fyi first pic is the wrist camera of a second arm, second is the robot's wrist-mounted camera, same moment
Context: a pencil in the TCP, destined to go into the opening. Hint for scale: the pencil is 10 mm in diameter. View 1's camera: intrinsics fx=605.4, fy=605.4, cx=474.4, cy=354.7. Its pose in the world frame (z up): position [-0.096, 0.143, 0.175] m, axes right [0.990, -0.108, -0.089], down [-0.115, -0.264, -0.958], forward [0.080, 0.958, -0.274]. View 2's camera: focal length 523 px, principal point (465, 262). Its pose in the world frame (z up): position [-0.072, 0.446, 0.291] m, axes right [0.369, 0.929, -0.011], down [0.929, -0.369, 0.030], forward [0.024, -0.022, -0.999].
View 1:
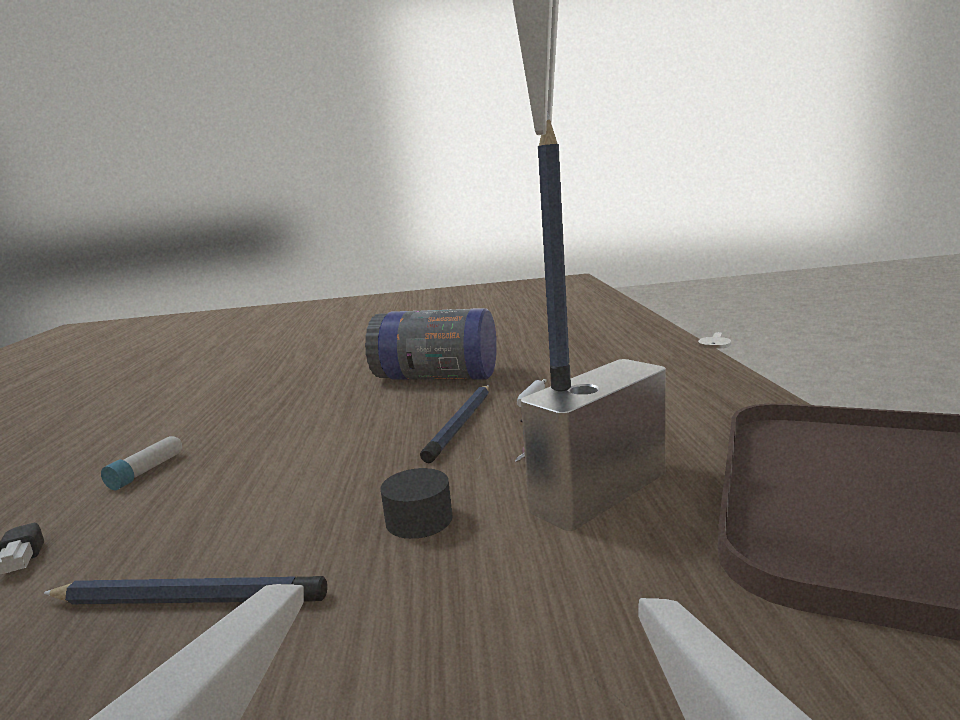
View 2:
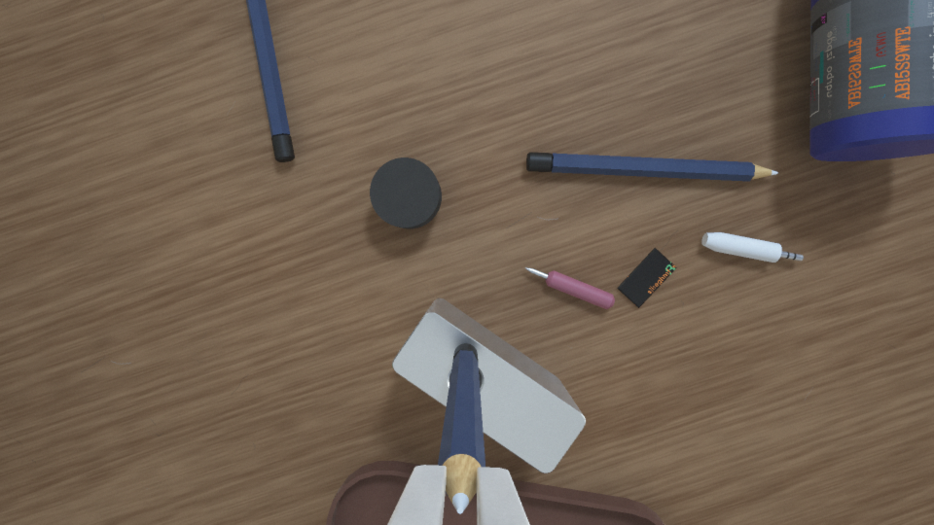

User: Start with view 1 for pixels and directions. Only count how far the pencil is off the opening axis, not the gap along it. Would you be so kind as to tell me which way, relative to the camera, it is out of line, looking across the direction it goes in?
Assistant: Away from the camera
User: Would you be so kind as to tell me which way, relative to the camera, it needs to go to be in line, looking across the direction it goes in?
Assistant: Toward the camera
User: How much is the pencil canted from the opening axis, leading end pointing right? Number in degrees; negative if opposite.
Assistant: 0.0
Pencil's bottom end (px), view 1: (561, 388)
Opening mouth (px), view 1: (583, 389)
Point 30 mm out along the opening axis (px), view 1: (581, 331)
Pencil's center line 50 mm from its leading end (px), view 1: (555, 290)
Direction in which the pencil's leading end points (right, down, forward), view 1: [0.09, 0.96, 0.27]
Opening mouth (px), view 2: (465, 380)
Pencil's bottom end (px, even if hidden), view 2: (465, 354)
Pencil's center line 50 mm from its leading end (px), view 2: (464, 386)
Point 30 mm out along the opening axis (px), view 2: (464, 401)
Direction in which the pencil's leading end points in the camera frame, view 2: [0.01, -0.03, 1.00]
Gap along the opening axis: 0.2 mm
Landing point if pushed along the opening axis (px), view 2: (465, 354)
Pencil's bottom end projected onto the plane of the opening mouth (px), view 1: (561, 388)
